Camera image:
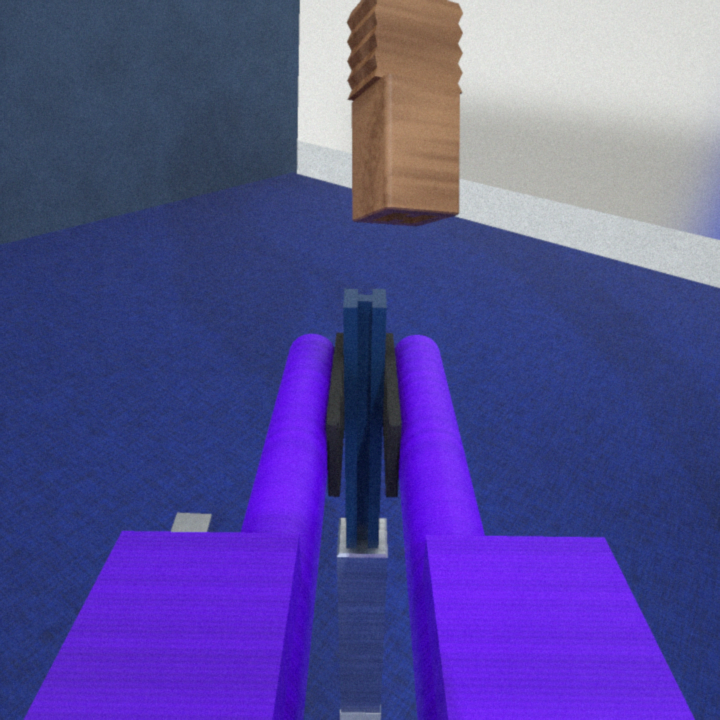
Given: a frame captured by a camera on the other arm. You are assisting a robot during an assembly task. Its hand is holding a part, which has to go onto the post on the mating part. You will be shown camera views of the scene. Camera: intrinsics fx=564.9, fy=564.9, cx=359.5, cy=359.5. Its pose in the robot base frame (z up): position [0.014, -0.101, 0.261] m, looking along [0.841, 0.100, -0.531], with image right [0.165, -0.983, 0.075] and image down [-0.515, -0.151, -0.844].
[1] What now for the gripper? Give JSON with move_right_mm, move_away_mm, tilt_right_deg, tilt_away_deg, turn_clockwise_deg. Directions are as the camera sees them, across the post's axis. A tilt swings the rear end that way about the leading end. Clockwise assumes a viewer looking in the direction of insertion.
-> {"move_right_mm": -6.8, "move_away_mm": -0.5, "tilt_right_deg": 2, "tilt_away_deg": -28, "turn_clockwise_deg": 26}
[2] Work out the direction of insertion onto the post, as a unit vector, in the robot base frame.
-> [0.01, -0.07, -1.00]
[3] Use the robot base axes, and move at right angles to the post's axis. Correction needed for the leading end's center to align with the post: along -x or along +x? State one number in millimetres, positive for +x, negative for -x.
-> -1.3
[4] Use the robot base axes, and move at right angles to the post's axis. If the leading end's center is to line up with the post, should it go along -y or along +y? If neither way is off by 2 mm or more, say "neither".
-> +y
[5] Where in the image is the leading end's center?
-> (404, 218)
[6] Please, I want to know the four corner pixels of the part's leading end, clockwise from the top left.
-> (350, 222), (387, 208), (461, 214), (418, 226)
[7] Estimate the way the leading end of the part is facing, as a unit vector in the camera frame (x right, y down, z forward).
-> [0.01, 1.00, 0.08]
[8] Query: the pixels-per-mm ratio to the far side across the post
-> 2.3
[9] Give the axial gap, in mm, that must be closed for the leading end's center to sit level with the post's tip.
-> 15.7 mm
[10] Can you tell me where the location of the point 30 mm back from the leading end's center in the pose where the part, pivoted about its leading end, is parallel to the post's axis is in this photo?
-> (413, 23)
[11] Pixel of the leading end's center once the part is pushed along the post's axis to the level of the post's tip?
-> (400, 297)
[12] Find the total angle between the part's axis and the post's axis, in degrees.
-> 28°
